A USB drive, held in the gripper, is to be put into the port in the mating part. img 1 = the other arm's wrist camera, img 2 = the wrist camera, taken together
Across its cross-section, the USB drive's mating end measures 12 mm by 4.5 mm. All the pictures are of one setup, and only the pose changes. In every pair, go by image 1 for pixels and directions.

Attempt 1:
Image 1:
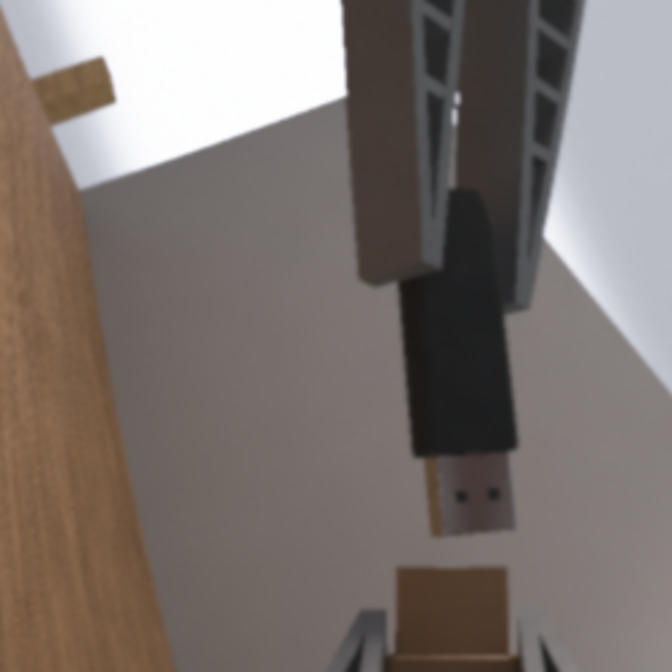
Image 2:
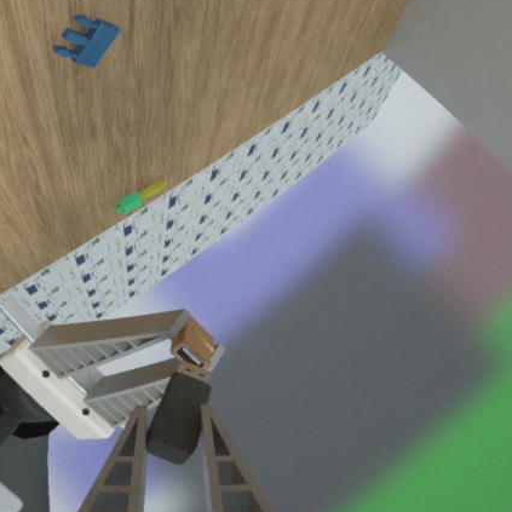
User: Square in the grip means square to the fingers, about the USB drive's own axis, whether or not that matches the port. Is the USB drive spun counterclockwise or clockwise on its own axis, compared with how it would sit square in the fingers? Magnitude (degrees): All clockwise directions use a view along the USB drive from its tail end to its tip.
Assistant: Clockwise, 21°

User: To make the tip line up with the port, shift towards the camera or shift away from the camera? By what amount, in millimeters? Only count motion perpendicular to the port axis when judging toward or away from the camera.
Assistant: 0.0 mm

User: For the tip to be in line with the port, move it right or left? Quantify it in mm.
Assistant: Left, 3.2 mm

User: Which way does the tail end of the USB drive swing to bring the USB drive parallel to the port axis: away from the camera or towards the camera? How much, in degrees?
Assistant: Away, 5°

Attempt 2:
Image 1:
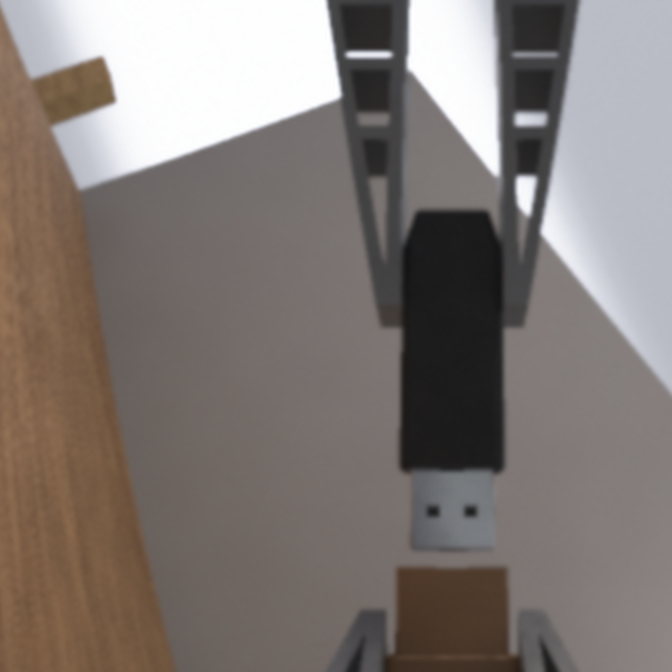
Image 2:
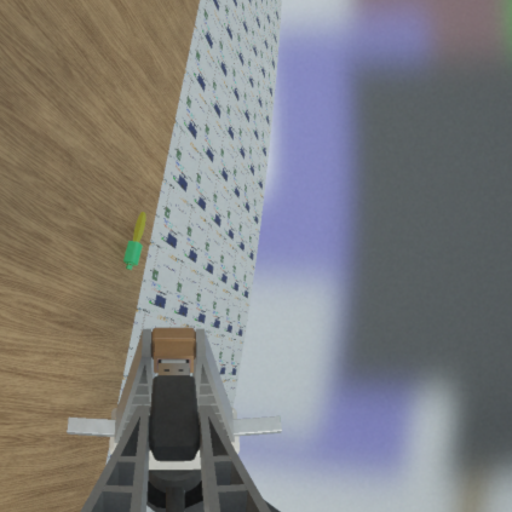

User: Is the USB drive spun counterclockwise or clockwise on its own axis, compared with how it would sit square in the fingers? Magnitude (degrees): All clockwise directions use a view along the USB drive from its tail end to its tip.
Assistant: 0°

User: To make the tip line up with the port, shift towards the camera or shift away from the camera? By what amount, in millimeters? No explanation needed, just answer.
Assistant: 0.0 mm

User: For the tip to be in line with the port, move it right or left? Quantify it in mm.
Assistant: 0.0 mm

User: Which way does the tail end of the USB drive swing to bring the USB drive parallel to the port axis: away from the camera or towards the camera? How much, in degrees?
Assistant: 0°

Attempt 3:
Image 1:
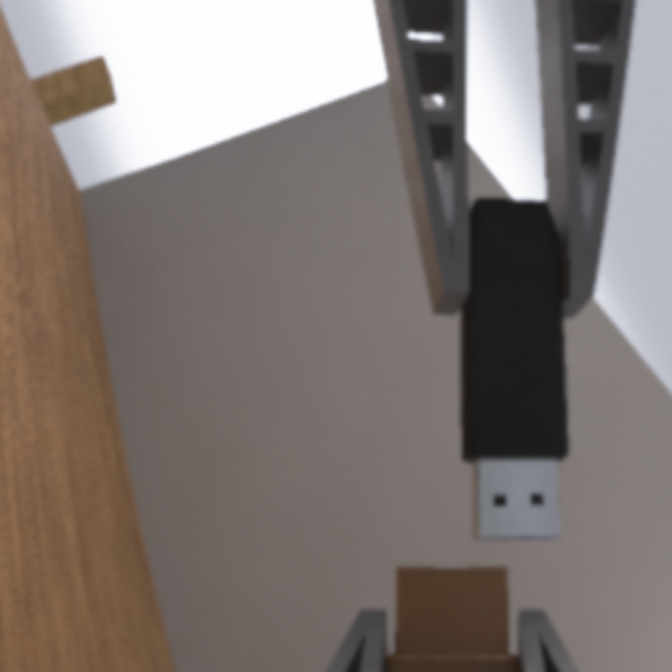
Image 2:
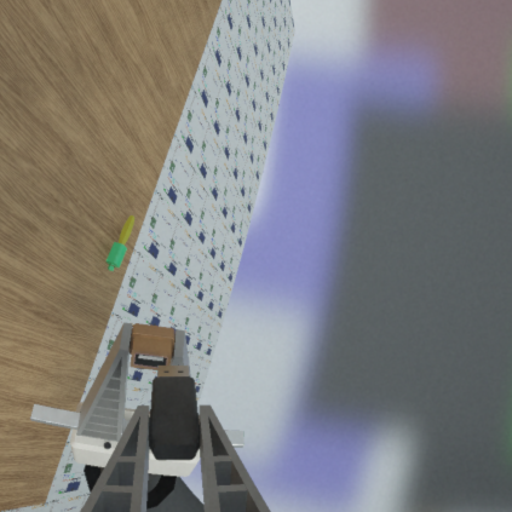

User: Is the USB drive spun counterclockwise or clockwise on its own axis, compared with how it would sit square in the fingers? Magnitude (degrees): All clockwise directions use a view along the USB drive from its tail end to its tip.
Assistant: 0°

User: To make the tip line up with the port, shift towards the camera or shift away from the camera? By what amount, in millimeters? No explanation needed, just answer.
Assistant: Away, 0.3 mm

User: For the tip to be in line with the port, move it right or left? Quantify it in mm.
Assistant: Left, 9.2 mm

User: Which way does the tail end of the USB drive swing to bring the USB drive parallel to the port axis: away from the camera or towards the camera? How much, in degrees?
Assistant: 0°
